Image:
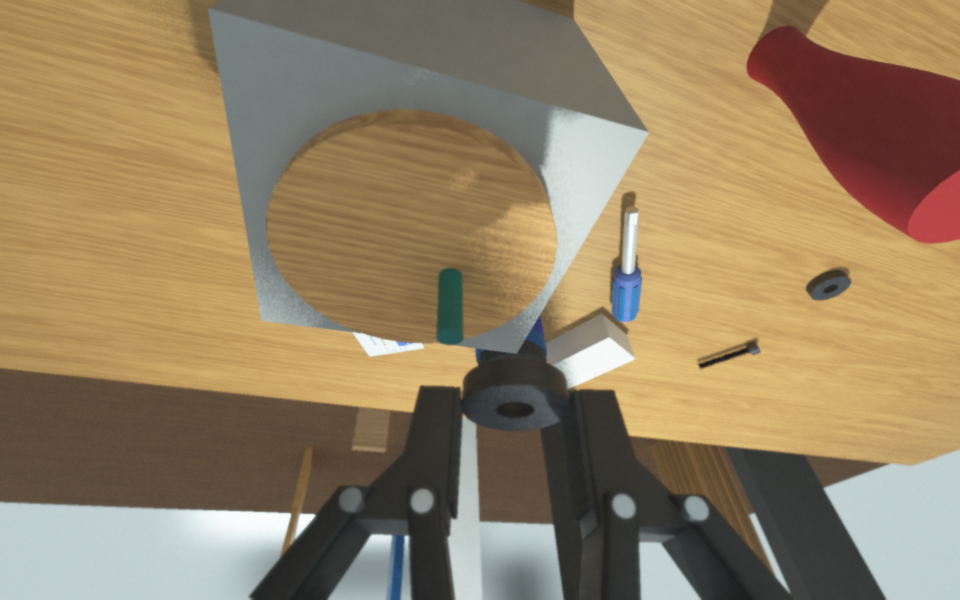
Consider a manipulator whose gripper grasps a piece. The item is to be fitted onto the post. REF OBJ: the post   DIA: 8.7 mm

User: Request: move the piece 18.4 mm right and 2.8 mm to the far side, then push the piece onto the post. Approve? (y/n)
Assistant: No. That move goes the wrong way. Tilt the piece's tail end 4° right and 3° to the near side, pivoting on its leading end. Move the piece 18.4 mm left and 2.8 mm to the far side. Then guide it straight on.

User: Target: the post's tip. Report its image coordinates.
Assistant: [450, 337]

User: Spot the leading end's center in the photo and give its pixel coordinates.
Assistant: [514, 383]

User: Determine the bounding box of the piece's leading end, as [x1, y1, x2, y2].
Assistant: [463, 356, 566, 406]

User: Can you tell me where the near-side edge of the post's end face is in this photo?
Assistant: [448, 329]

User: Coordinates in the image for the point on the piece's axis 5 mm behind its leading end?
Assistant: [514, 400]

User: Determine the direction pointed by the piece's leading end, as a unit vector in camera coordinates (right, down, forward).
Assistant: [0.02, -0.78, 0.63]

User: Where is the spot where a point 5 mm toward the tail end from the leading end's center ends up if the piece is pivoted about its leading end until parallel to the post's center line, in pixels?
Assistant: [516, 400]

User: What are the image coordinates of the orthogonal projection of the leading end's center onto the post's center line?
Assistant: [449, 392]
